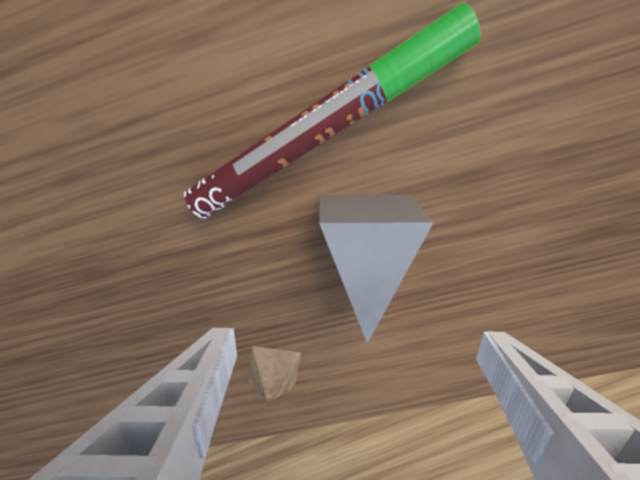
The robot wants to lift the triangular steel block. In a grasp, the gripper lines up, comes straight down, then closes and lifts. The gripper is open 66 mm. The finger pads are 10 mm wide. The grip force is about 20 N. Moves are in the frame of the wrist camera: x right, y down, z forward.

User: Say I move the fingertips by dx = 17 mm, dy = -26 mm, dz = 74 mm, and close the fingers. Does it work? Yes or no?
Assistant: Yes

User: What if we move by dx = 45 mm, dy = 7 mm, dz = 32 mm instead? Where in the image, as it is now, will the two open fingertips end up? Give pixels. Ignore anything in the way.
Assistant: (379, 333) and (559, 336)

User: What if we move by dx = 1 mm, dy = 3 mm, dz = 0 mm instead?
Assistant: (238, 352) and (482, 355)

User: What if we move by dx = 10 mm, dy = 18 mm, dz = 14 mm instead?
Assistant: (279, 384) and (490, 387)

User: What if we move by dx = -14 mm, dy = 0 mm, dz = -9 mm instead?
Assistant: (170, 353) and (441, 357)

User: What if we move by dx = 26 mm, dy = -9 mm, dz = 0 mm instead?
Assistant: (330, 309) and (575, 312)

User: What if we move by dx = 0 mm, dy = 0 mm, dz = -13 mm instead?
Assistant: (221, 359) and (506, 363)

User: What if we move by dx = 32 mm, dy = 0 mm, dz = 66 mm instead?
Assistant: (338, 298) and (478, 300)

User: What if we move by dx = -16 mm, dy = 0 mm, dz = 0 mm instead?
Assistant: (174, 342) and (418, 345)
